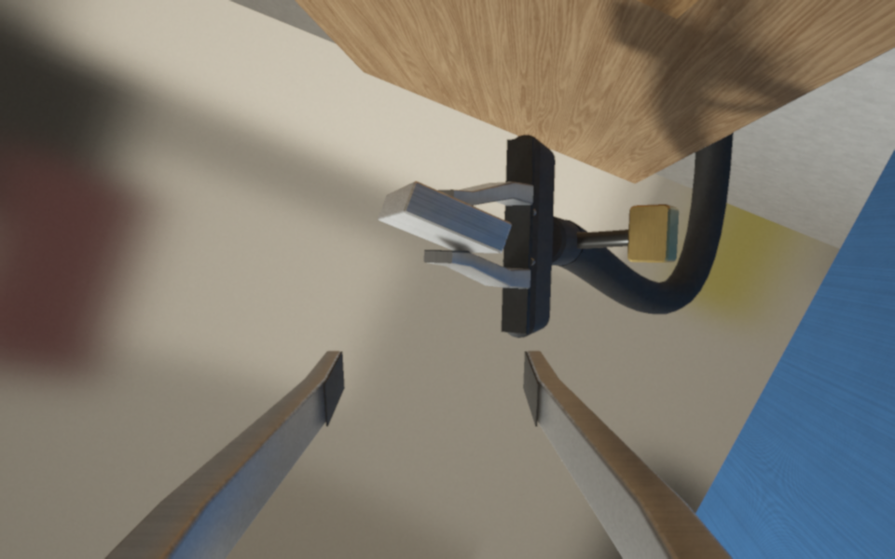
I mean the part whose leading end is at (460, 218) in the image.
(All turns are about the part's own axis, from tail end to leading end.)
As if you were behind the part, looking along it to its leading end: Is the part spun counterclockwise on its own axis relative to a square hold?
Yes
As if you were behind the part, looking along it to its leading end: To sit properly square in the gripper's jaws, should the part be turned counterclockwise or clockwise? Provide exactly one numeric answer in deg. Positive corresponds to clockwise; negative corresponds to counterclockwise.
19
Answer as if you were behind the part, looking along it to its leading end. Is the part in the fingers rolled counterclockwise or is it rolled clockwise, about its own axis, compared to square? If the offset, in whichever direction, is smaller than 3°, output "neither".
Counterclockwise
